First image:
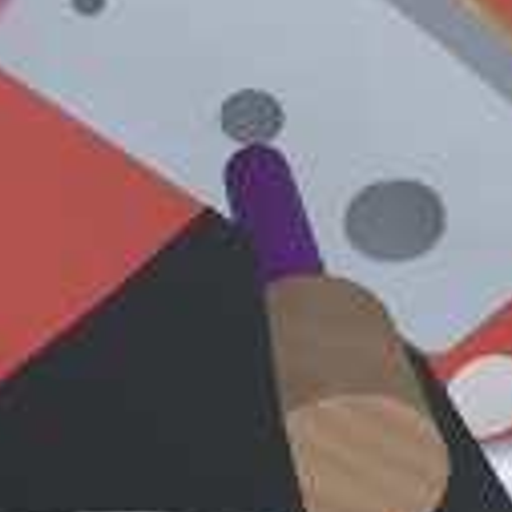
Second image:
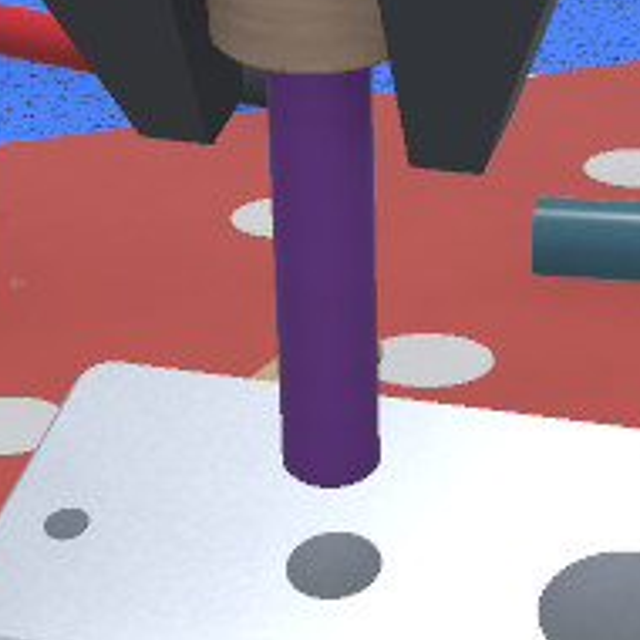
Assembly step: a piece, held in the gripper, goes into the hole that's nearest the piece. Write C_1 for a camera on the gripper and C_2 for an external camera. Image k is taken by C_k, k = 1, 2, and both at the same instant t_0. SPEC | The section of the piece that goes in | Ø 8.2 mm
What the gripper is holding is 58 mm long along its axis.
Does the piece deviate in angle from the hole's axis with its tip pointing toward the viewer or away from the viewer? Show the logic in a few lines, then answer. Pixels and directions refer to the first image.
If it were straight, the piece would be seen about 32° from end-on
It's seen about 25° from end-on
Its tail end leans 32 - 25 = 7° toward the viewer, so its tip points away from the viewer
=> Away
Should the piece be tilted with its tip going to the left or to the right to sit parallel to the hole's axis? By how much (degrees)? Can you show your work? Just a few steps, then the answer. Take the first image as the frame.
Tip at x=256, y=172
50 mm back along its center line: x=326, y=420
If it were straight, that would be at x=244, y=480
The difference has a component of 78.1 px to the right
At about 11.87 px/mm, that's 78.1 / 11.87 = 6.6 mm
Its tail end leans asin(6.6 / 50) = 8° that way, so its tip points to the left
=> Right, 8°
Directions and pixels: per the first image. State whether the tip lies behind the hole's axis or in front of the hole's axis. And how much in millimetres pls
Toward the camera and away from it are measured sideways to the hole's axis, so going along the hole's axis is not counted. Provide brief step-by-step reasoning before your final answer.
The first image: tip at x=256, y=172, hole at x=251, y=118
The second image: tip at x=331, y=465, hole at x=333, y=565
Let g be the gap along the axis, d the offset away from the first image's camera, and s the offset to the right in the first image
s ≈ 0.9 mm
In the first image it looks 6.5 mm out along the axis: 0.48 g + 0.88 d - 0.01 s = 6.5
In the second image it looks 8.2 mm out along the axis: 0.72 g - 0.68 d + 0.15 s = 8.2
Solving: g = 12.0 mm, d = 0.8 mm
=> Behind, 0.8 mm
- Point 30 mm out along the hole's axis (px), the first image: x=244, y=253
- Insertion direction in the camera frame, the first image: [-0.02, -0.58, 0.81]
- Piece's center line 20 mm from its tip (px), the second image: x=324, y=254
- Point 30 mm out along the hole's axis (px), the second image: x=291, y=295
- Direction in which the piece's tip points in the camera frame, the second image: [0.06, 0.87, 0.49]
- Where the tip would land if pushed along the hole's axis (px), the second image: x=347, y=568
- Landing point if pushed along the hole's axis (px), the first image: x=258, y=124
